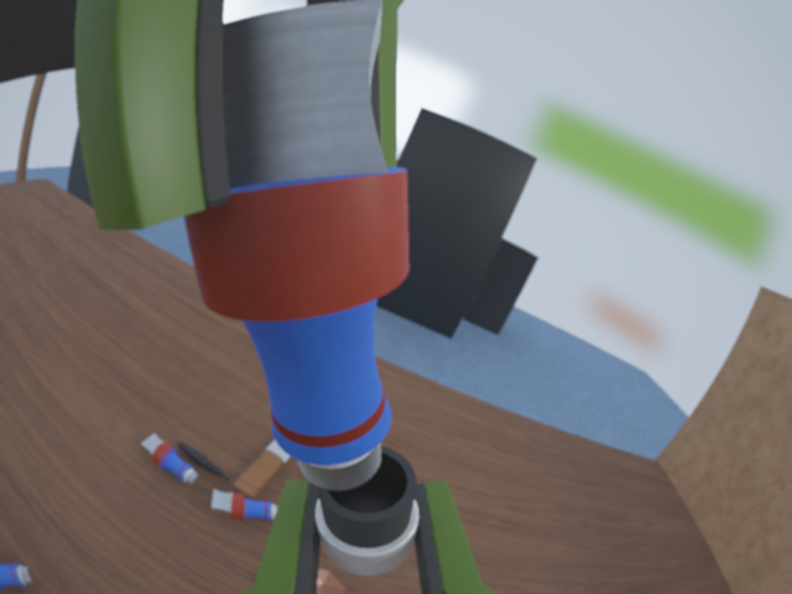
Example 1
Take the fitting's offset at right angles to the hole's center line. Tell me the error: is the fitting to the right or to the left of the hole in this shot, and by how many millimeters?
To the left, 4.3 millimeters

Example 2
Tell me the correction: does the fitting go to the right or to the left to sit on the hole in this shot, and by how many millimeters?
To the right, 4.3 millimeters

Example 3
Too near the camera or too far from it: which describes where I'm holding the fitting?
Too far from it.

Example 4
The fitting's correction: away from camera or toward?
Toward the camera.

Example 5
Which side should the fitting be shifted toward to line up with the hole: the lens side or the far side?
the lens side

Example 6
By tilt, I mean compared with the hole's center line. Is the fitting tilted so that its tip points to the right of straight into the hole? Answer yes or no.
yes

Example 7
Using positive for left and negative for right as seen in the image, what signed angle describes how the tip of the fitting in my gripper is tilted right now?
-5.2°

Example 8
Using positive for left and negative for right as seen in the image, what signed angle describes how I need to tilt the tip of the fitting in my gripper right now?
5.2°

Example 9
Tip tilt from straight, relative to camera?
2.2° away from the camera.
